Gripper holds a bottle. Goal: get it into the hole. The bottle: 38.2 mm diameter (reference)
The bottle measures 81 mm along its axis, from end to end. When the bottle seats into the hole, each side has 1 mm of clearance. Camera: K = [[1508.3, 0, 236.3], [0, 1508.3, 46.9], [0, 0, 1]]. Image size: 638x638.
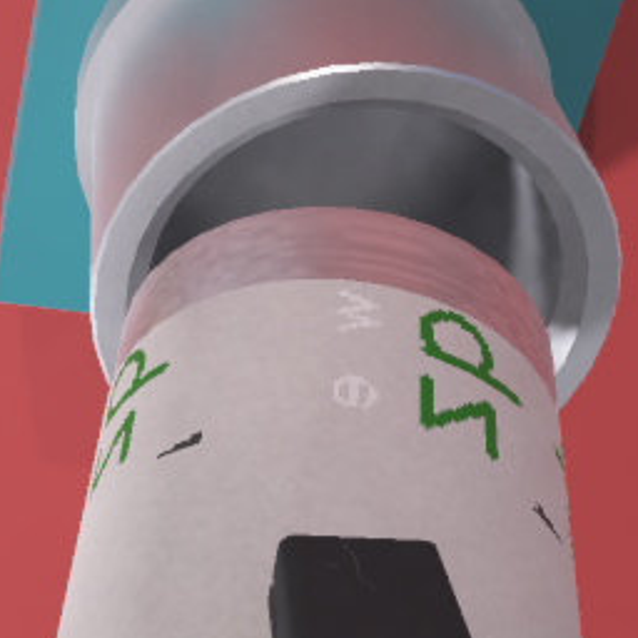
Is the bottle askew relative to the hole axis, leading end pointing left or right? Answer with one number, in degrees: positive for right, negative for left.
12

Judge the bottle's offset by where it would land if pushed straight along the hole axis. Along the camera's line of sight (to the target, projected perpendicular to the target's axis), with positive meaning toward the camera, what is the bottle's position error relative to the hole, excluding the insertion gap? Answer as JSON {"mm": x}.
{"mm": 1}

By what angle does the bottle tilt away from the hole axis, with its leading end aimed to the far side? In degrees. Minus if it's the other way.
-8

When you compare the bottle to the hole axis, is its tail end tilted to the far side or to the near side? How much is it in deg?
far side, 8°
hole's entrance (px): [359, 303]
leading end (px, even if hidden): [335, 350]
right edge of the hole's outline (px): [566, 255]
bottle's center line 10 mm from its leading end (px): [330, 439]
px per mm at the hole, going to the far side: 8.6
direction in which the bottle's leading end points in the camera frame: [0.10, -0.59, 0.80]
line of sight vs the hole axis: 37°
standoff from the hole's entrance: 8 mm
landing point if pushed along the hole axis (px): [324, 300]
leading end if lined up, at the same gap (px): [371, 353]
